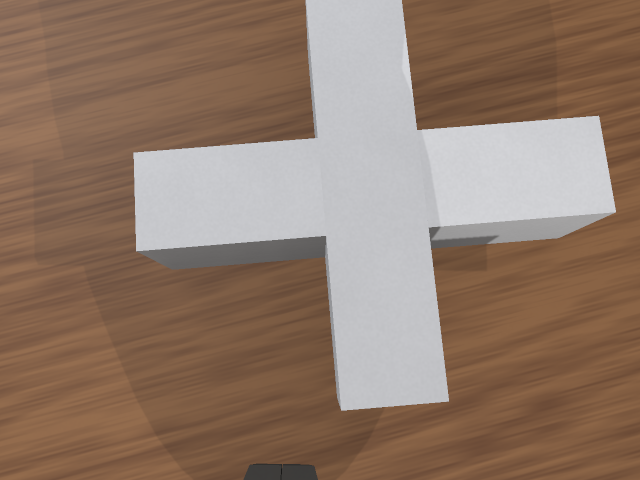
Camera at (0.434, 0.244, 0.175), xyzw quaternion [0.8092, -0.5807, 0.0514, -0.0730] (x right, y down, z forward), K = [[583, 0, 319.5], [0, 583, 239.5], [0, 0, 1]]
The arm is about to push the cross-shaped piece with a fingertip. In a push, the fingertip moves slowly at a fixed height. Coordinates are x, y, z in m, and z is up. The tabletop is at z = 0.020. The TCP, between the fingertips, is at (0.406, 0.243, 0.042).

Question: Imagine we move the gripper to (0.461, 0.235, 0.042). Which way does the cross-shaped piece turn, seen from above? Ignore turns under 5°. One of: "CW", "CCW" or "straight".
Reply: CCW

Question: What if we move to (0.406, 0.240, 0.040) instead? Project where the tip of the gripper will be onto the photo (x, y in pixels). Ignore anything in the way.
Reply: (296, 477)

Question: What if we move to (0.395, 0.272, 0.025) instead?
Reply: (157, 463)
